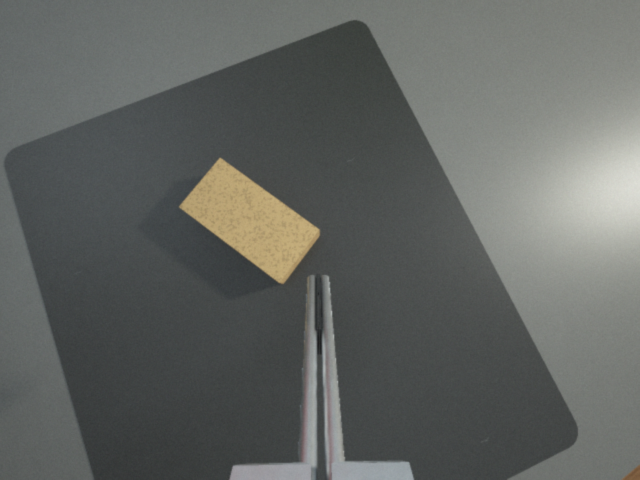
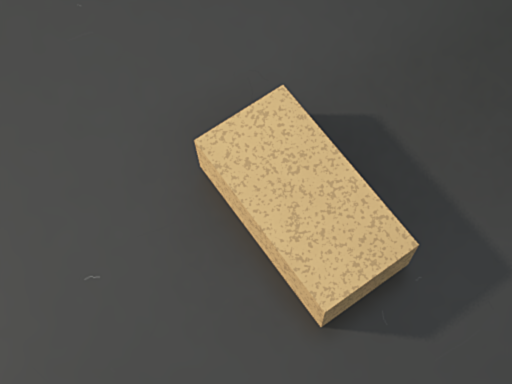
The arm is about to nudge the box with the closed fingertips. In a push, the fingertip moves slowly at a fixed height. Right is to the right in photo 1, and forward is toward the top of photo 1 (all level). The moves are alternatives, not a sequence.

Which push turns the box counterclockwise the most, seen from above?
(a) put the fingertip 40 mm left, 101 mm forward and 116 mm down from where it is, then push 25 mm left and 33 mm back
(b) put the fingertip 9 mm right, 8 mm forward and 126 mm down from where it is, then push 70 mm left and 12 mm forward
(a)

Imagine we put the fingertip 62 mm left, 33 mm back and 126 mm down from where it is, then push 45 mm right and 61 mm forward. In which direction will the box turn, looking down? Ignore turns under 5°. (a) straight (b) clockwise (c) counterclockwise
c

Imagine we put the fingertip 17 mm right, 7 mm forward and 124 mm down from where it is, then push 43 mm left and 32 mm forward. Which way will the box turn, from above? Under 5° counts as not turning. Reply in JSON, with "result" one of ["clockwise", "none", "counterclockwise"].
{"result": "none"}

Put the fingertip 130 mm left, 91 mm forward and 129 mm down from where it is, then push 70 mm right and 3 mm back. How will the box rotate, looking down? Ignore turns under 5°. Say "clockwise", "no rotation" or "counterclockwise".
clockwise

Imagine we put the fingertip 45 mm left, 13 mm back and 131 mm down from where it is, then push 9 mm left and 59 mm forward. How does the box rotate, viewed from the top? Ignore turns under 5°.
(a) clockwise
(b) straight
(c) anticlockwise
c

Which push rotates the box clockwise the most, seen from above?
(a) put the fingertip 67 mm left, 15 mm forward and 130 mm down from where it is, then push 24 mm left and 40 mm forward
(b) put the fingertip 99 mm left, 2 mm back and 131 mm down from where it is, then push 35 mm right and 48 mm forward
(a)

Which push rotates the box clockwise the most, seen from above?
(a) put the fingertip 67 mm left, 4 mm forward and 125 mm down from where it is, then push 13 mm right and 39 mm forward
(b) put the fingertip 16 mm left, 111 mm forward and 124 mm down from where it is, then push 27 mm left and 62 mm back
(b)
